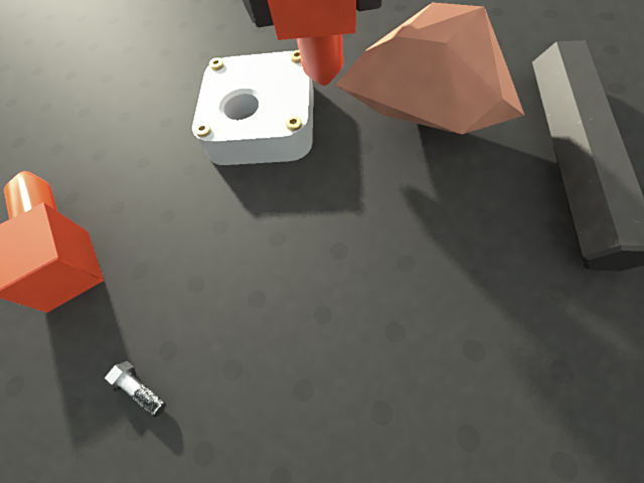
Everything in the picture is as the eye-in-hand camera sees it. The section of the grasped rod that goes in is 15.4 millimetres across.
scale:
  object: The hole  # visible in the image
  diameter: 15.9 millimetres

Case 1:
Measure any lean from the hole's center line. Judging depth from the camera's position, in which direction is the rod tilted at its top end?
Toward the camera's position

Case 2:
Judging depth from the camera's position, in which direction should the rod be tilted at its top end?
Away from the camera's position

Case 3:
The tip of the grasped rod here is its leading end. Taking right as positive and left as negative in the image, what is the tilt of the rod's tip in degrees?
2.1°

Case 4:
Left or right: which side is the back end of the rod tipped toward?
Left

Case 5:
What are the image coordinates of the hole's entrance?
(240, 103)

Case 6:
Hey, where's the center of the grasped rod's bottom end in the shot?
(324, 80)

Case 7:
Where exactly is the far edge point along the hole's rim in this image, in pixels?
(238, 91)

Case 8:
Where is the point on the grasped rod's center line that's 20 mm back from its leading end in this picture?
(319, 40)

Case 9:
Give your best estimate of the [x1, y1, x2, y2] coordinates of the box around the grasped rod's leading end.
[317, 74, 330, 85]

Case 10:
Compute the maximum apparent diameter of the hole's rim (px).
37

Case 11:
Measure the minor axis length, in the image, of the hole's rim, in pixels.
25

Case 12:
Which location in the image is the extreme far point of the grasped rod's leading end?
(322, 74)

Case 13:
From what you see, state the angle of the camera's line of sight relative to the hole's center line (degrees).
50.4

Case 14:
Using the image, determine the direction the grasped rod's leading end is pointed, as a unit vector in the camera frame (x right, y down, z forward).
[0.11, 0.25, 0.96]

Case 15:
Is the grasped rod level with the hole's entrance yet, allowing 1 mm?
no

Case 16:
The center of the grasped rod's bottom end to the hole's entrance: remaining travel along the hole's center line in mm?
7.2 mm

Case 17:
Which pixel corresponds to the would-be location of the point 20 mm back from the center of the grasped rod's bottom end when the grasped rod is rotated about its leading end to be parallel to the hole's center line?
(319, 31)

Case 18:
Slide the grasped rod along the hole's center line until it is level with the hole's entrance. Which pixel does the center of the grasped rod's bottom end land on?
(325, 94)

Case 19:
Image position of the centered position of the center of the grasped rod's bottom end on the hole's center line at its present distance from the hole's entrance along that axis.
(235, 90)
